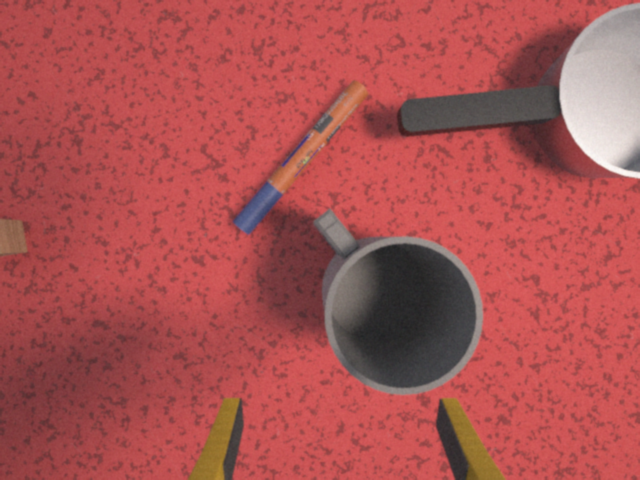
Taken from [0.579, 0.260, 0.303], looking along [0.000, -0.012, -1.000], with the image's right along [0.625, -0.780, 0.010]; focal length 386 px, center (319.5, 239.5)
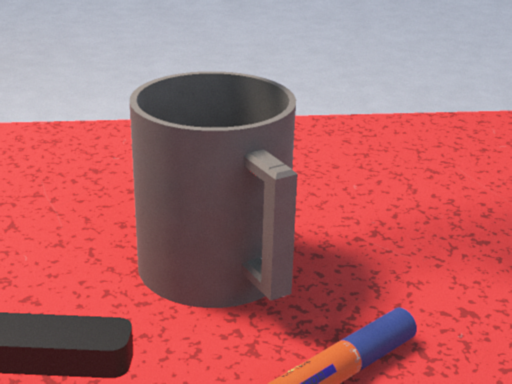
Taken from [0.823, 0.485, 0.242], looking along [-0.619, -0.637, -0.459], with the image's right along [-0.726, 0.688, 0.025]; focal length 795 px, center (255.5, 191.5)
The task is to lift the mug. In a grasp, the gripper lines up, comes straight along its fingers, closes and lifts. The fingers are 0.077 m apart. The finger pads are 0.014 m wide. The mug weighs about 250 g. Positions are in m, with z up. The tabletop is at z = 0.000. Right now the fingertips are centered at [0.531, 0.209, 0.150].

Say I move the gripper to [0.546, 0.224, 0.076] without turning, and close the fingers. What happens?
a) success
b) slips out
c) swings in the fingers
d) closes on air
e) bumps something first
a

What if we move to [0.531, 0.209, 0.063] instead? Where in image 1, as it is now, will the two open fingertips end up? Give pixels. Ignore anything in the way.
[269, 348] and [393, 349]
